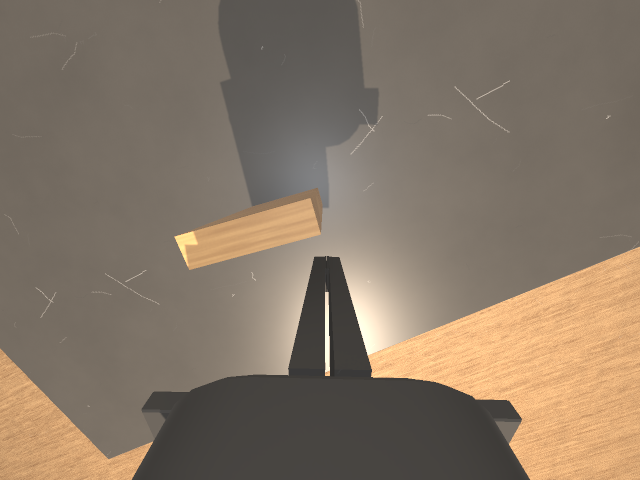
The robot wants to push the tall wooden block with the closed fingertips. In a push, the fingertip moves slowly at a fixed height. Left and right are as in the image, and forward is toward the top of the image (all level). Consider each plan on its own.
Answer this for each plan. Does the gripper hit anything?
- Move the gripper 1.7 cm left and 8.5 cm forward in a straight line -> Yes
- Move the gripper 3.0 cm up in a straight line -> No
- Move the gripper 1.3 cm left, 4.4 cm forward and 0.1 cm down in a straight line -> Yes
